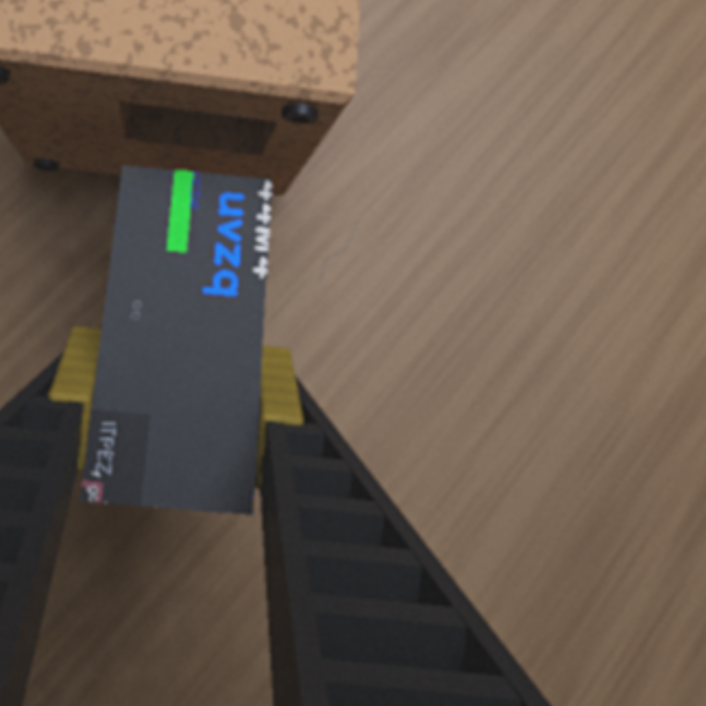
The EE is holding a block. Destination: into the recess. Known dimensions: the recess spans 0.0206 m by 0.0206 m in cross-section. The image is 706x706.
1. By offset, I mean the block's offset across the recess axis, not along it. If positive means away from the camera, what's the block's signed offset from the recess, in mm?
+4.5 mm

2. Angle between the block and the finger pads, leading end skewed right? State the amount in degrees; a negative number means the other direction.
-1

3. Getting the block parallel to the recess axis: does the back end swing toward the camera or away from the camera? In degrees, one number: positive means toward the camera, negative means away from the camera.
0

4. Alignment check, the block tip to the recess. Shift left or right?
Left

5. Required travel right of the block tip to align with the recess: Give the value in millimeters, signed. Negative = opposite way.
-0.9

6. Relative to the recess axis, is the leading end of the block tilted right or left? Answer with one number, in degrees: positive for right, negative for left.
-2

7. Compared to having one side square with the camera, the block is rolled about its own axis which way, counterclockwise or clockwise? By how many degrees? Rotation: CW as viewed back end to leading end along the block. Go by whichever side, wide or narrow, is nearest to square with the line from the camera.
Clockwise, 1°

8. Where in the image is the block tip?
[195, 186]

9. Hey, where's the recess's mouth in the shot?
[195, 130]

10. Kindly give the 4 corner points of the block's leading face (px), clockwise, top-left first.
[122, 165], [271, 179], [257, 204], [128, 192]

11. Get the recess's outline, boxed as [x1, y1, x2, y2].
[118, 101, 277, 156]

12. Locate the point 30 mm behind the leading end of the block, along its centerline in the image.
[173, 427]

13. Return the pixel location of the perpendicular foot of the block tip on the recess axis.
[189, 179]

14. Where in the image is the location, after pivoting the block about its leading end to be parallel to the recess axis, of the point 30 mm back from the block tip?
[164, 426]

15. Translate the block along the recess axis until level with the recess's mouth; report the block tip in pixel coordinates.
[201, 139]
